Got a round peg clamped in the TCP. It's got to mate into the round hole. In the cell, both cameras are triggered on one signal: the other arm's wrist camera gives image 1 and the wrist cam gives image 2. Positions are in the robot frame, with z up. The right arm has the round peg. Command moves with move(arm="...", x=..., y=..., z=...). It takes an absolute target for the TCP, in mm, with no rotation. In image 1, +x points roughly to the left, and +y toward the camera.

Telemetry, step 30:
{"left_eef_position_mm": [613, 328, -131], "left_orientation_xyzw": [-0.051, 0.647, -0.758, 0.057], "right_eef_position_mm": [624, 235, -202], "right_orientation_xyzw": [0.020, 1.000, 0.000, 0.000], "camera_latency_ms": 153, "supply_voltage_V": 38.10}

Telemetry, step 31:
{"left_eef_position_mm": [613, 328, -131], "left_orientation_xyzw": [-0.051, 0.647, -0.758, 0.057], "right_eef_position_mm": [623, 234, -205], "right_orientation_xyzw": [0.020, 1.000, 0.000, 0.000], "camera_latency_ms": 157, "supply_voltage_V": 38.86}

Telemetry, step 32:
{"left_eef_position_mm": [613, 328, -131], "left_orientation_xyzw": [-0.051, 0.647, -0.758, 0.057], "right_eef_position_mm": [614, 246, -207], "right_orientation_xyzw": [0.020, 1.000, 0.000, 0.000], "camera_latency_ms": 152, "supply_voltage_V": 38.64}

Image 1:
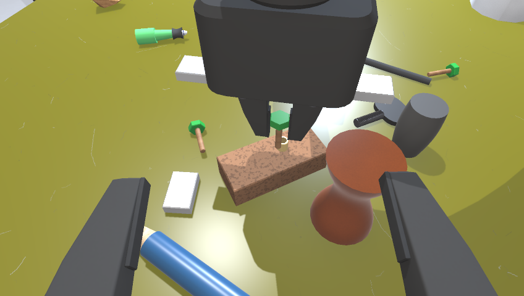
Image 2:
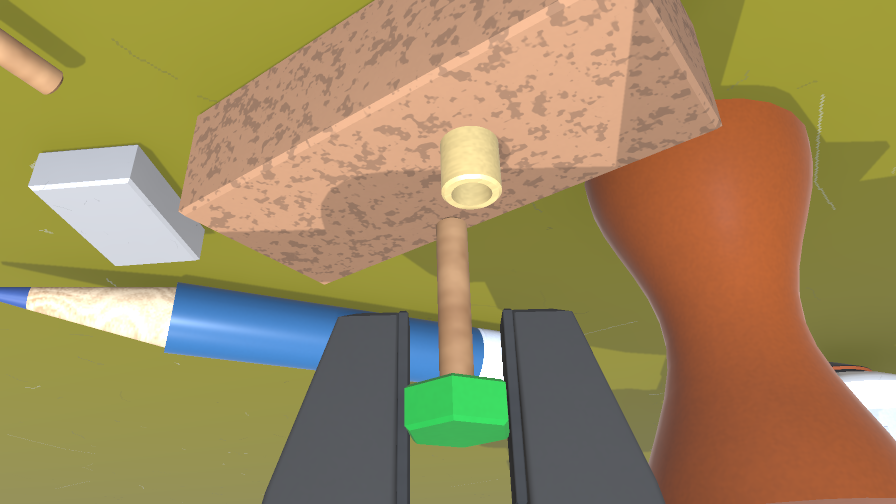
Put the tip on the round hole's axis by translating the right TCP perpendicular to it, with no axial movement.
move(arm="right", x=611, y=240, z=-207)

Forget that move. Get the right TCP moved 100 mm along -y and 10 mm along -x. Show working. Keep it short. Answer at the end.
Now at [614, 246, -207]
Move by [-10, -100, 0]
x: 614 - 10 = 604
y: 246 - 100 = 146
z: -207 + 0 = -207
So: move(arm="right", x=604, y=146, z=-207)

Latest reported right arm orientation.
[0.020, 1.000, 0.000, 0.000]
